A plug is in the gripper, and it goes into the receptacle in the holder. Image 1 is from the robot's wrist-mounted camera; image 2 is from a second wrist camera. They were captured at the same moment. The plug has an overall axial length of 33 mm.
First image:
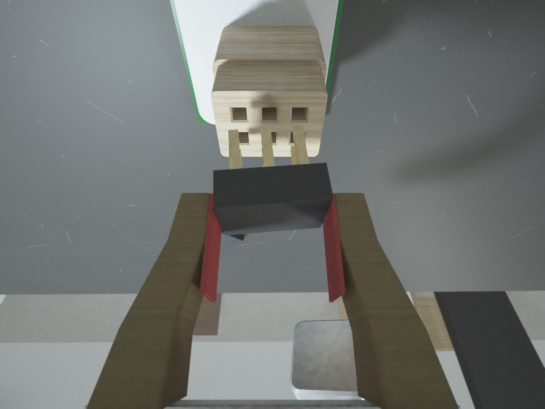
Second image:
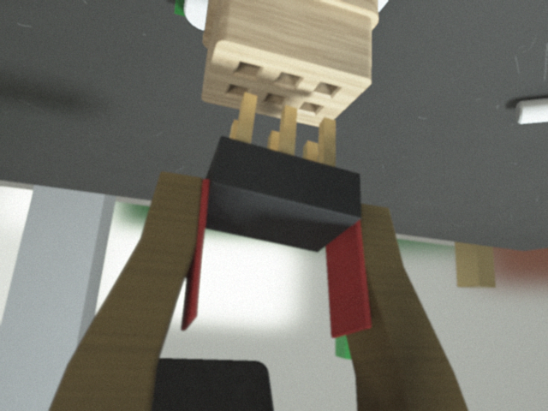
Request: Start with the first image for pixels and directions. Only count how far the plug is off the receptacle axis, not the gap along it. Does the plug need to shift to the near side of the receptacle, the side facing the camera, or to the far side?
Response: far

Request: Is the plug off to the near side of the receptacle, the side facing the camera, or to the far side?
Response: near

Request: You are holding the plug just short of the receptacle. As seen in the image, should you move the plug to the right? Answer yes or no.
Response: Yes

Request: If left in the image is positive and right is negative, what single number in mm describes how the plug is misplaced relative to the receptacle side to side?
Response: +1.3 mm

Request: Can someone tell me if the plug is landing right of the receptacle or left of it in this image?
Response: It's landing left of it.

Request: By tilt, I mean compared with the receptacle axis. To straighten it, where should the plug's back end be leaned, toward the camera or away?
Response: It should be leaned toward the camera.

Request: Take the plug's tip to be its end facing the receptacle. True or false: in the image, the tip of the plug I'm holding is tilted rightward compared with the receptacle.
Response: False
